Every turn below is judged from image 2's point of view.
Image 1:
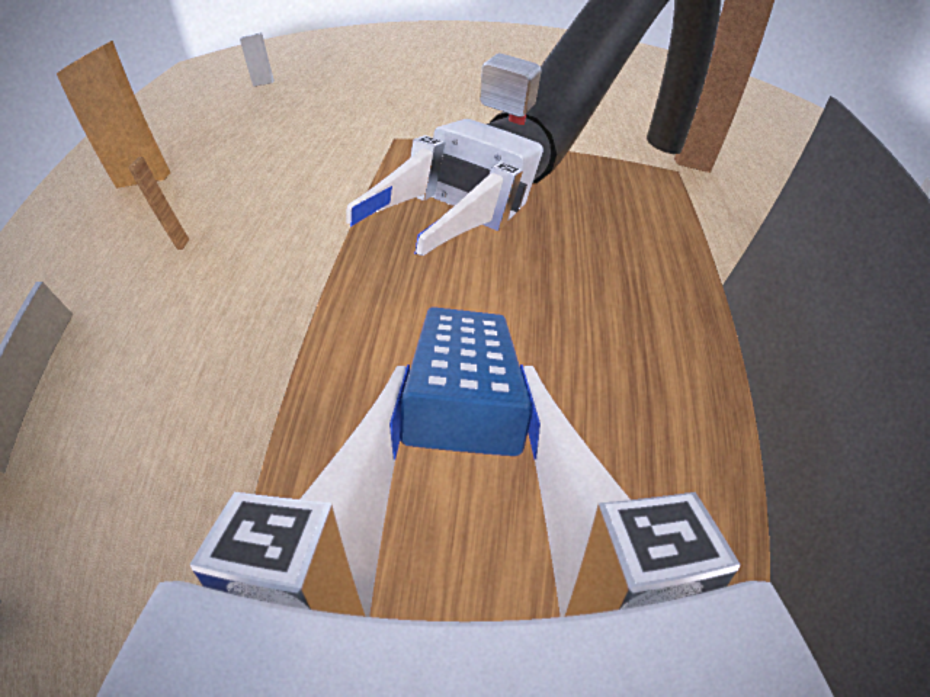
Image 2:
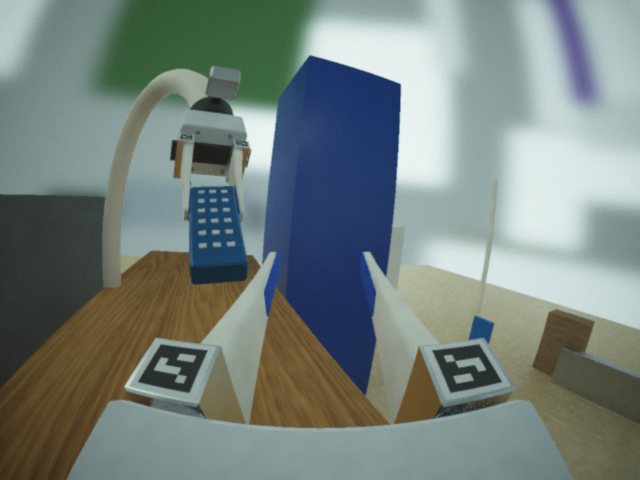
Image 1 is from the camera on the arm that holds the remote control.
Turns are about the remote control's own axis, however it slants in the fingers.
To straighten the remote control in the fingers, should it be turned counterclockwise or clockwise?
clockwise
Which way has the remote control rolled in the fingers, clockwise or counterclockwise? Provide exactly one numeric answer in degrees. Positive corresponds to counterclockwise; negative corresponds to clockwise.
6.8
